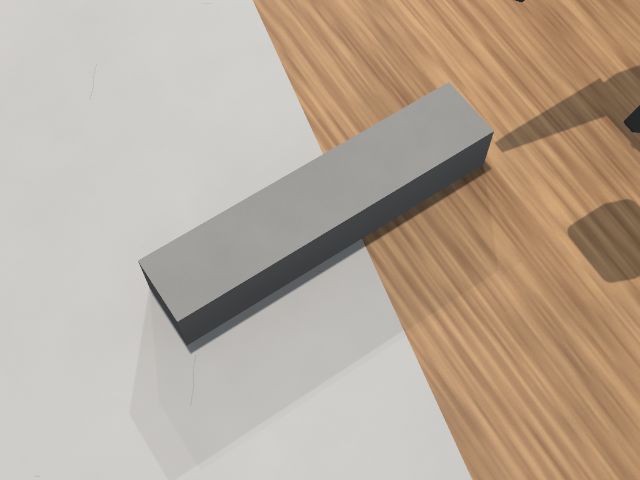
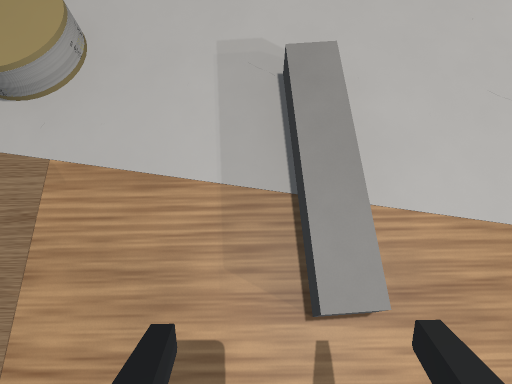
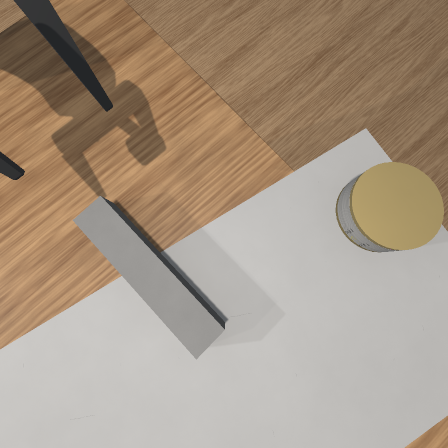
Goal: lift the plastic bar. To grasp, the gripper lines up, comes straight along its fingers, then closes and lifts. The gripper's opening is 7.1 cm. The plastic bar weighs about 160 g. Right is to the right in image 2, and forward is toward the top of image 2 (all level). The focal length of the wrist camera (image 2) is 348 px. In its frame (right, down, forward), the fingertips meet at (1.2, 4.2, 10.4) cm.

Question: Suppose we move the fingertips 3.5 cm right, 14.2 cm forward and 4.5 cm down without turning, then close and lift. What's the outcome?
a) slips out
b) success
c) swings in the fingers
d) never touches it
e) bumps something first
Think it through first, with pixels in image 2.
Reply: Open fingertips: (276, 65) and (401, 62)
Their height above the table: 5.5 cm
Way in: clear.
Between the pads: nothing. They close 2.8 cm short of it.
Answer: d
